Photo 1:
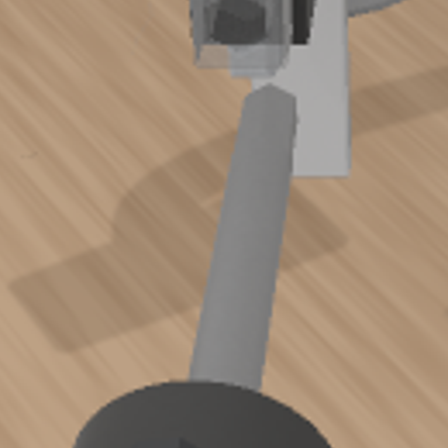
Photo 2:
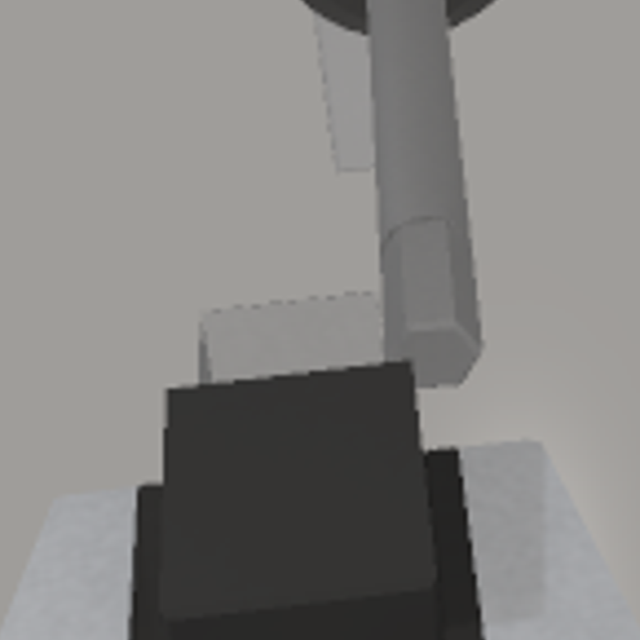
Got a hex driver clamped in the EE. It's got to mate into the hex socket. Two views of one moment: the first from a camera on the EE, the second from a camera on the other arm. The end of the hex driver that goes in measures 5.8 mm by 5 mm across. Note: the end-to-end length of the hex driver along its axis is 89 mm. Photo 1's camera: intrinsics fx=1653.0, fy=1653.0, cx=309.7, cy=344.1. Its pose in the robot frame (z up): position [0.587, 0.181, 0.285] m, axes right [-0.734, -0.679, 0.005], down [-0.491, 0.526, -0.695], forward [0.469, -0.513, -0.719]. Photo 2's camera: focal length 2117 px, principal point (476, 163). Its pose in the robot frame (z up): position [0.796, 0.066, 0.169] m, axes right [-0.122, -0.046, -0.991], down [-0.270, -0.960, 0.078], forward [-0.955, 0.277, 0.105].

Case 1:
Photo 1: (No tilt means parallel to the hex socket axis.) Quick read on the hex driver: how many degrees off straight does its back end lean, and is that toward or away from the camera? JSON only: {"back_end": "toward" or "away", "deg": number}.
{"back_end": "away", "deg": 1.7}
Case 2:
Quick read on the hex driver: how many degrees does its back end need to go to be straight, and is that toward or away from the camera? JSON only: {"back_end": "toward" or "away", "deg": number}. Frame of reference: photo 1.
{"back_end": "toward", "deg": 1.7}
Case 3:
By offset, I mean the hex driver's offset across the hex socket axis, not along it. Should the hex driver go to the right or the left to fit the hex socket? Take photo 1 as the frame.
It should go to the left.
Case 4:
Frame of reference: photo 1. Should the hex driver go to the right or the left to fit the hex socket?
It should go to the left.
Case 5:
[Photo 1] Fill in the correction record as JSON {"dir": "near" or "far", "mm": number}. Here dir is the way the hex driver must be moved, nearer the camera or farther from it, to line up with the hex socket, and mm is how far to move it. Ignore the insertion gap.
{"dir": "near", "mm": 6.7}
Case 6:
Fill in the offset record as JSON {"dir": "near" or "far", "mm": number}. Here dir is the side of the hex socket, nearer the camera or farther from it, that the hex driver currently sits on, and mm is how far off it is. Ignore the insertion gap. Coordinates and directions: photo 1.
{"dir": "far", "mm": 6.7}
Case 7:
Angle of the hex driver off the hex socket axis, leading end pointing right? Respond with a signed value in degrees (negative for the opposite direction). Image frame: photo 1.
-0.7
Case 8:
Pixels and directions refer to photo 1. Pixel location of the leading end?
(271, 107)
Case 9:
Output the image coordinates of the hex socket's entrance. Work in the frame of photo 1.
(236, 25)
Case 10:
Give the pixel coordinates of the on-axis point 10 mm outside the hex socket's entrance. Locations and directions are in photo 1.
(224, 76)
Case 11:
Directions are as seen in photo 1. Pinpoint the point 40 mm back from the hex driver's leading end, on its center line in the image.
(225, 376)
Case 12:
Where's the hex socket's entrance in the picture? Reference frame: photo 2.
(297, 357)
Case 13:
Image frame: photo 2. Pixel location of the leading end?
(434, 358)
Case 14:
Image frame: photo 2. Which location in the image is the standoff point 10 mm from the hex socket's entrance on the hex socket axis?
(292, 250)
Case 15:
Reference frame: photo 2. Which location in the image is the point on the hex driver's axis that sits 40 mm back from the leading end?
(406, 7)
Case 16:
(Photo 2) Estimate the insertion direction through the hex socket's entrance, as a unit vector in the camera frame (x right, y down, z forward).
[0.10, 0.57, -0.81]
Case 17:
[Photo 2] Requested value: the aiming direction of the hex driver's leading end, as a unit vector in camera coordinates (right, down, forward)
[0.07, 0.57, -0.82]
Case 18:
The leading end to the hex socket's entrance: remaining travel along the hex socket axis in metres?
0.0021 m
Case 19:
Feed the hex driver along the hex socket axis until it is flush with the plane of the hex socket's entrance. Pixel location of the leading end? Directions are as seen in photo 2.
(437, 382)
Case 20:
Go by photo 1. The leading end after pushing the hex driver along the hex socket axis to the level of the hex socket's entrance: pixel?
(273, 96)
